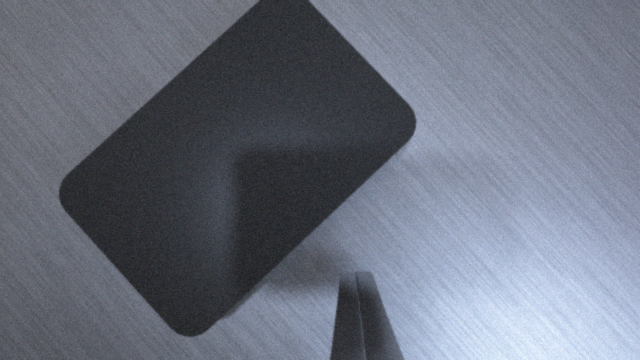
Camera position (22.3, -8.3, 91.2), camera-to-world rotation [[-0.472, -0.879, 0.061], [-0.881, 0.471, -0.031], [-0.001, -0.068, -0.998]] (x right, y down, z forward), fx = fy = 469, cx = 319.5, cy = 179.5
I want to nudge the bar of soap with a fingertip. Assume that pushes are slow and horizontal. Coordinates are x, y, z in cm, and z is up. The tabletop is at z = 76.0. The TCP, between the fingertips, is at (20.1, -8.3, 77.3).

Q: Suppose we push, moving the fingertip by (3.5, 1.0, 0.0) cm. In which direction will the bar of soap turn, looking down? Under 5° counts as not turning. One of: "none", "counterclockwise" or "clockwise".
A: none

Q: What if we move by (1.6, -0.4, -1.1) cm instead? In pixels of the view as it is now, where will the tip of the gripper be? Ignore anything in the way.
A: (340, 225)
